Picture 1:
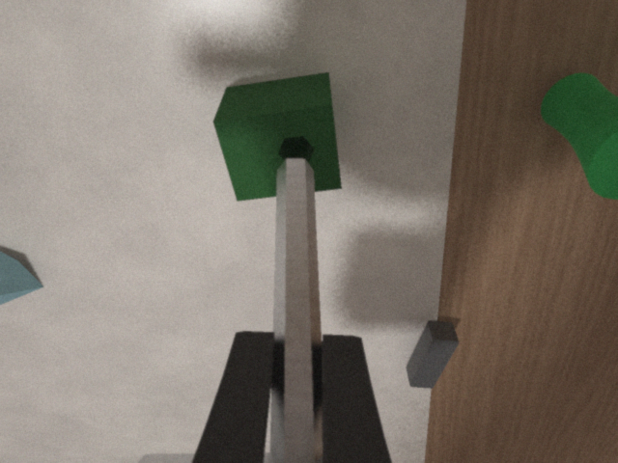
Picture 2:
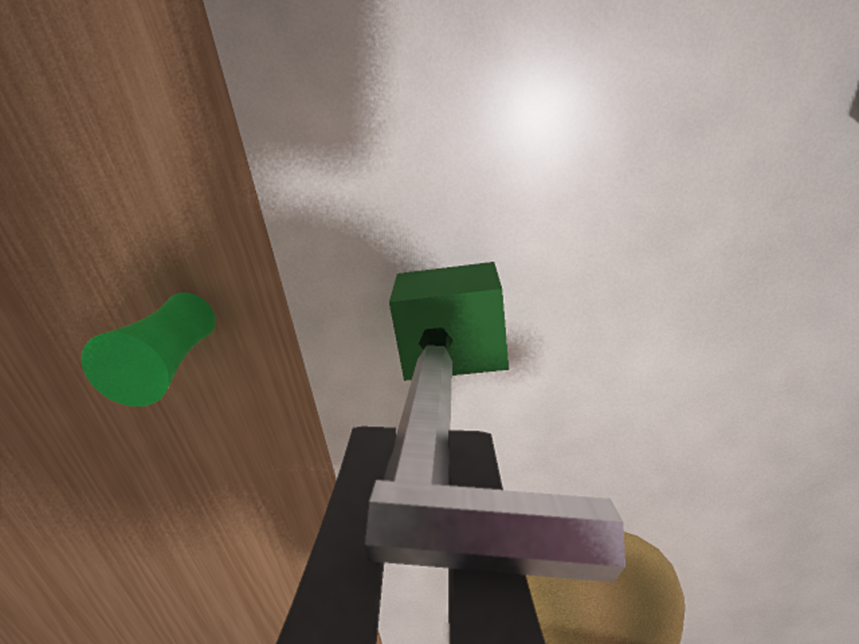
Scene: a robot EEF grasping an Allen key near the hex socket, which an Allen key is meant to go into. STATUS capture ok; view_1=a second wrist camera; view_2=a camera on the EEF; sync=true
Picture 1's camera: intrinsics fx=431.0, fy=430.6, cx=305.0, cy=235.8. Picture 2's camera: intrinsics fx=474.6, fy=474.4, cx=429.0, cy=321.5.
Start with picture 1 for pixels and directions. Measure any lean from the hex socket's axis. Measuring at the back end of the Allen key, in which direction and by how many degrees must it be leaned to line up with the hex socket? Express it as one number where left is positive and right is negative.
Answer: +2°
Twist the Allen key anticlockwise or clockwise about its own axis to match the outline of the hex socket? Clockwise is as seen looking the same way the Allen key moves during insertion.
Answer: Anticlockwise
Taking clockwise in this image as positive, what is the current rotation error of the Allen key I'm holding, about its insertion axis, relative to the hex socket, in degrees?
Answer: +11°
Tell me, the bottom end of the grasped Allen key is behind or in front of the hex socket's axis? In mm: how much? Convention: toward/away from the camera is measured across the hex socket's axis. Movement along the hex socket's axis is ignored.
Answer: In front, 0.3 mm
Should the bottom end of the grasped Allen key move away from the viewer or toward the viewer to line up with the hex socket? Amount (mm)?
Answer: Away, 0.3 mm
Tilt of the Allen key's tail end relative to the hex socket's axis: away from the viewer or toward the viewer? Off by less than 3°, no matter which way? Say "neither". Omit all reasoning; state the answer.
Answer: Away
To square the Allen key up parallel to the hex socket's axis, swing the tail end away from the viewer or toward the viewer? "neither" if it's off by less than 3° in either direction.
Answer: Toward
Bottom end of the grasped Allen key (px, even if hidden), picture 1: (295,169)
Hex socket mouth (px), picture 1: (296,151)
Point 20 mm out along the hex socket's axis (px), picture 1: (294,195)
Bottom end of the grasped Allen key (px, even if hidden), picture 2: (435,359)
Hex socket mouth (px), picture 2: (435,342)
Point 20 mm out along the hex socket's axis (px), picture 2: (433,381)
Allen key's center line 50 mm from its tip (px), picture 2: (420,453)
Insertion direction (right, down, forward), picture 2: [0.03, -0.42, 0.91]
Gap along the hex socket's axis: 9.3 mm
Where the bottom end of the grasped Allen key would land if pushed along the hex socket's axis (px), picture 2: (435,343)
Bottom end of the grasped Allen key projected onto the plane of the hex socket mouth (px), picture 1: (296,150)
